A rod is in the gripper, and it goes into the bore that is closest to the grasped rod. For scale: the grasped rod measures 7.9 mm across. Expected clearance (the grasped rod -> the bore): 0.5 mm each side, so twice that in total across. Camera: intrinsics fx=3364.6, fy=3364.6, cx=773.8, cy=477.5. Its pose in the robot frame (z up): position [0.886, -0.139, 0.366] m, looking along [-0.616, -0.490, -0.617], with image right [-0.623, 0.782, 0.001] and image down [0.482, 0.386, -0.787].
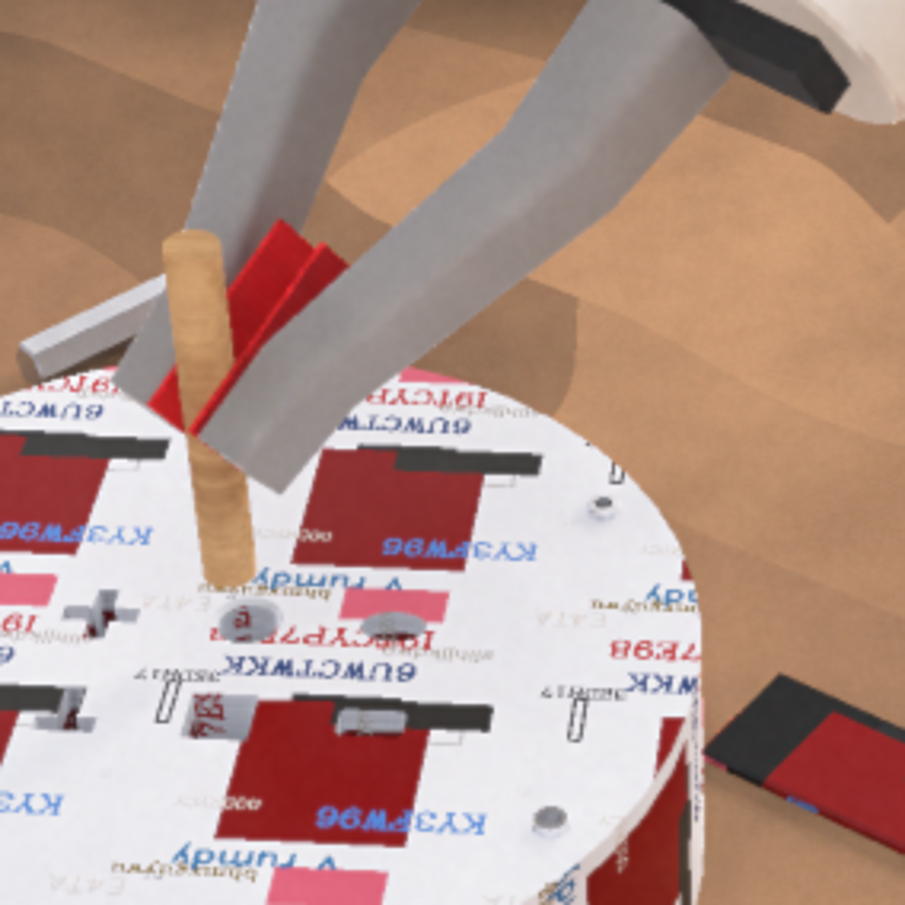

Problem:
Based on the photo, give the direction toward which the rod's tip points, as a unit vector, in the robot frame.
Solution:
[0.00, -0.01, -1.00]
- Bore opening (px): (247, 620)

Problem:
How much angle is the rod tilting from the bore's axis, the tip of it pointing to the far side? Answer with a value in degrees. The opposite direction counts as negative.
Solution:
0.2
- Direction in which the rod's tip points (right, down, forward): [-0.01, 0.79, 0.62]
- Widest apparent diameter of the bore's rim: 61 px
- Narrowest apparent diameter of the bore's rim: 38 px
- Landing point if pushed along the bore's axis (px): (236, 623)
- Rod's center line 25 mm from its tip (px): (213, 435)

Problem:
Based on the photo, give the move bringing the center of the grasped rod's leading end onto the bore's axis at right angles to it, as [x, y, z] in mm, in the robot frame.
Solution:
[-1.5, 0.6, 0.0]
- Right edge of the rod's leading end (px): (257, 567)
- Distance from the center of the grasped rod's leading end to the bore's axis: 1.6 mm
